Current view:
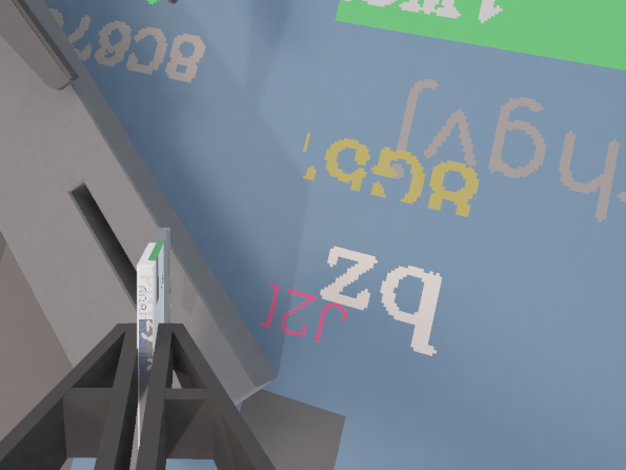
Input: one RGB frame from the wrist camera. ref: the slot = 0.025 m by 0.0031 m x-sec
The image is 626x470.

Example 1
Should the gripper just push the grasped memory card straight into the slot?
No. Tilt the grasped memory card's tail end 11.7° up in the image and 14.7° away from the camera, pivoting on its leading end. Roll it 34.6° counterclockwise, as seen from its tail end. Shift the grasped memory card 9 mm up in the image and 13 mm away from the camera. Then slide it straight in.
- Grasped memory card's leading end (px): [164, 302]
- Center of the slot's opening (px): [110, 245]
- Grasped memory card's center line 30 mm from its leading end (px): [147, 358]
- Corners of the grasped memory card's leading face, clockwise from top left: [157, 227], [170, 227], [171, 377], [158, 377]
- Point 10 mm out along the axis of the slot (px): [88, 241]
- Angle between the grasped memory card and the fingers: 17.6°
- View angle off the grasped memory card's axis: 13.8°
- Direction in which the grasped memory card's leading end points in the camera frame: [0.05, 0.01, 1.00]
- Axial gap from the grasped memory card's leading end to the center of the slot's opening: 8 mm
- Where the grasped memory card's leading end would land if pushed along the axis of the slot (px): [178, 302]
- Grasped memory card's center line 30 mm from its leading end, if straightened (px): [92, 303]
